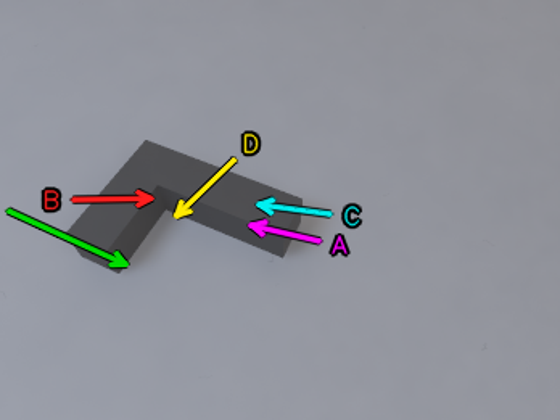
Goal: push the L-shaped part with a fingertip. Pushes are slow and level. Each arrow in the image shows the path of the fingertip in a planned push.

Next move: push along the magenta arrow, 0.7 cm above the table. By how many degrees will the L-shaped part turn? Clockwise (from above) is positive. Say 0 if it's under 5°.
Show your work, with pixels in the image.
The push goes from (319, 241) to (251, 225).
In the image, it goes mostly left.
The center of mass is at (184, 203). Projected to the push's height, it's at (186, 209).
The push's line passes through the center of mass.
Pushing left, through the center of mass, slides it with almost no turn.
Answer: 0
